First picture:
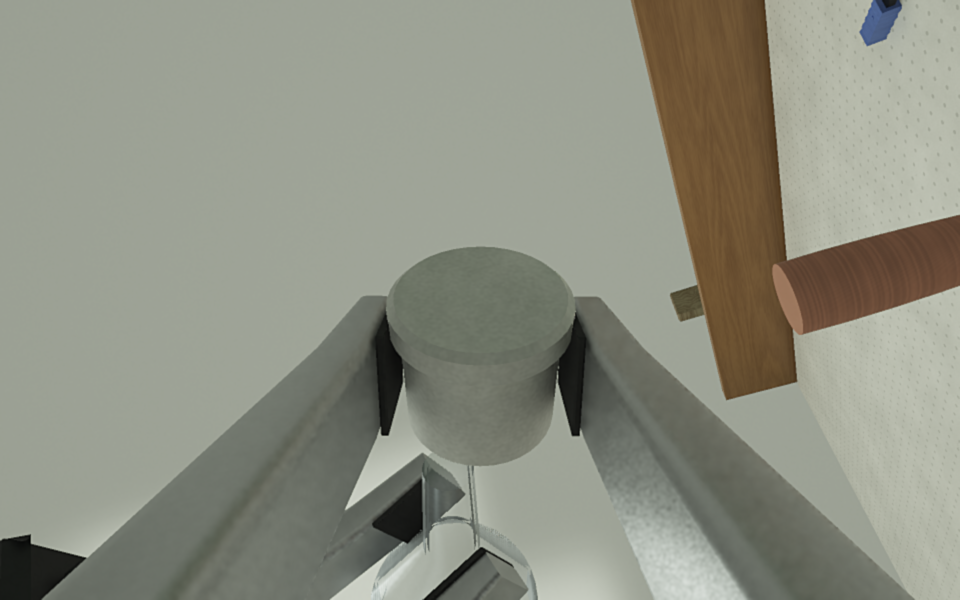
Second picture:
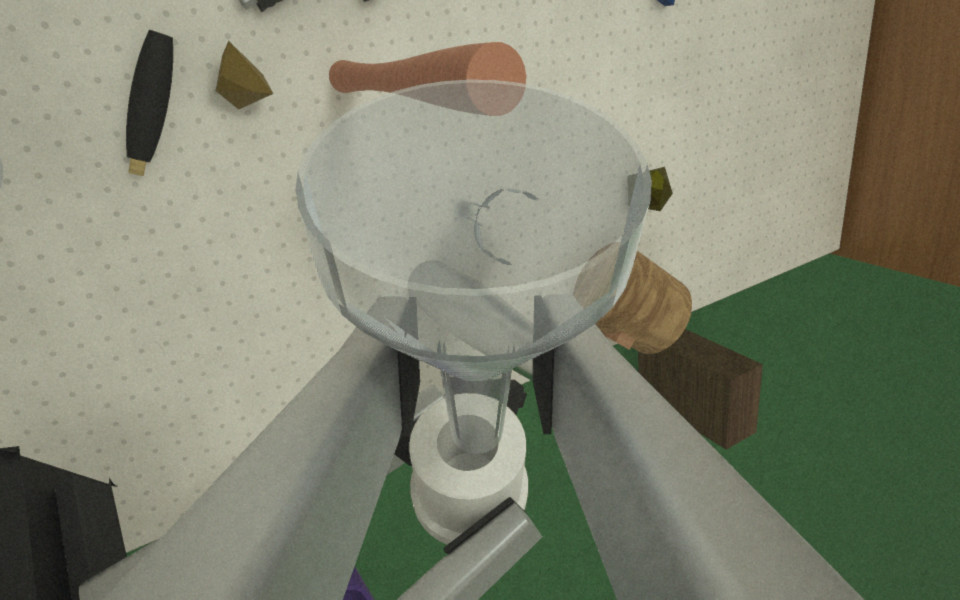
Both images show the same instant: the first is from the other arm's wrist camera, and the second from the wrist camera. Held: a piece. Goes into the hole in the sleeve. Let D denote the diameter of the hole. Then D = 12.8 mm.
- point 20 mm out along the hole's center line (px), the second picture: (465, 387)
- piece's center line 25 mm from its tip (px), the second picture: (475, 346)
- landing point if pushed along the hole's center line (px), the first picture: (445, 413)
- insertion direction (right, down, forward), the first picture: [0.00, -0.79, -0.61]
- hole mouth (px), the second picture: (467, 441)
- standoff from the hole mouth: 14.8 mm
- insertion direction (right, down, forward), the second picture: [0.00, 0.67, 0.74]
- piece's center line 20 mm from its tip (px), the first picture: (451, 529)
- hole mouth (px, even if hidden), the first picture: (480, 407)
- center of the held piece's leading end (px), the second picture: (477, 430)

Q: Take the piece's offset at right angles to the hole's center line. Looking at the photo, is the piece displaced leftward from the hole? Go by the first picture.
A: Yes

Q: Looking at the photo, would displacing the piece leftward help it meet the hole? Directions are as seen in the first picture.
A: No

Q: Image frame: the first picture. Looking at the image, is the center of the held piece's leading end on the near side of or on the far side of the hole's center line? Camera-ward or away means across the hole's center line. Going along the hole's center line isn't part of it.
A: near side

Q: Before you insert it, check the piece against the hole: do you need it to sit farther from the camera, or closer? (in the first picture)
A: Farther
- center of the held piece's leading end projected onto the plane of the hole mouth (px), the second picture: (477, 467)

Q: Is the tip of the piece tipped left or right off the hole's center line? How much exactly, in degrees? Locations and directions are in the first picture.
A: 0°

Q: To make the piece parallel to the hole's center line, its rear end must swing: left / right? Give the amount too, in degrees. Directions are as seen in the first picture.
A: 0°
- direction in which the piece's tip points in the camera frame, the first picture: [0.00, -0.79, -0.61]
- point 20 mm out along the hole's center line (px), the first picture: (480, 480)
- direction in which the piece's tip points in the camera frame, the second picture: [0.00, 0.67, 0.74]
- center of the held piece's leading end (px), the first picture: (448, 468)

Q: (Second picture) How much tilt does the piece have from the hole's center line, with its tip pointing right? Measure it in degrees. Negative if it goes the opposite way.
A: 0
